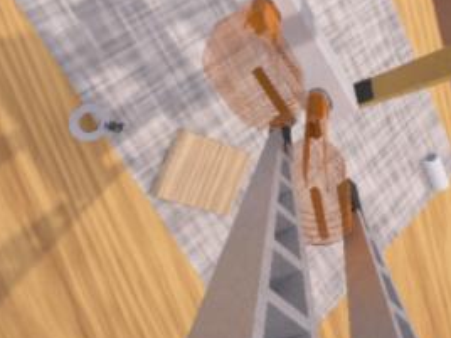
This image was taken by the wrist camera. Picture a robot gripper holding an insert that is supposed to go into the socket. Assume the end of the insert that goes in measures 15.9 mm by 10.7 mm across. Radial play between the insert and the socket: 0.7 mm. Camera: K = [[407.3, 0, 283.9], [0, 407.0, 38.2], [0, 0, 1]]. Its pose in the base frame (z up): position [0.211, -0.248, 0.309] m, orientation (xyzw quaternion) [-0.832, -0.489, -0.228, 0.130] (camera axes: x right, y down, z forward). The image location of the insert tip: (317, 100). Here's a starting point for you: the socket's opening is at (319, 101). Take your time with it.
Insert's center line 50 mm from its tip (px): (315, 176)
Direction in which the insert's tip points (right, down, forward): [0.09, -0.48, 0.87]
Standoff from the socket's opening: 3 mm
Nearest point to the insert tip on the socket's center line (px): (319, 104)
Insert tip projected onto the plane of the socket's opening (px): (317, 97)

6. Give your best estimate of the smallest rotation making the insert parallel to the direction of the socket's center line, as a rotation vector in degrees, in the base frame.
[-5, -1, 0]

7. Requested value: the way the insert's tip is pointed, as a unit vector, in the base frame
[-0.16, 0.69, -0.71]

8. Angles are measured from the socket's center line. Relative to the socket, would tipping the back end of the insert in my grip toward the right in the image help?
Yes

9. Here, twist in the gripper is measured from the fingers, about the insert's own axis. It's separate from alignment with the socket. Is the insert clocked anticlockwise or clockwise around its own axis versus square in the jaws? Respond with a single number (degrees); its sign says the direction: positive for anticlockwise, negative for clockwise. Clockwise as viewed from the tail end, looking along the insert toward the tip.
-30.9

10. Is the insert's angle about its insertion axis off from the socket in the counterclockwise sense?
No.

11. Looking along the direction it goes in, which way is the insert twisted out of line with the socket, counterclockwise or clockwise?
It's twisted 18.1° clockwise out of line.

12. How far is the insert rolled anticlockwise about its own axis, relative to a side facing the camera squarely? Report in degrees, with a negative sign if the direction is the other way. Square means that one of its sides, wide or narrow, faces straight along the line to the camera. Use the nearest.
10.0

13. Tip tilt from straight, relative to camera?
1.9° toward the camera.

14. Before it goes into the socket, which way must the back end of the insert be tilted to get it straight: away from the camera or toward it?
The back end must be tilted 1.9° toward the camera.
